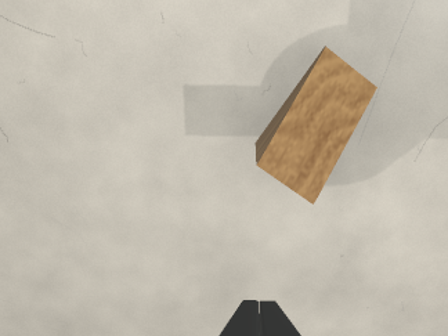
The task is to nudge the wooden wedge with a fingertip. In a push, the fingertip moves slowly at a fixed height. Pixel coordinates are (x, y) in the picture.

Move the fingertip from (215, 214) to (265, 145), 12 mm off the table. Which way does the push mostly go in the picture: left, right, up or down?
up

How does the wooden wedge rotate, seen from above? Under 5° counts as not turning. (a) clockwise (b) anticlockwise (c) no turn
a
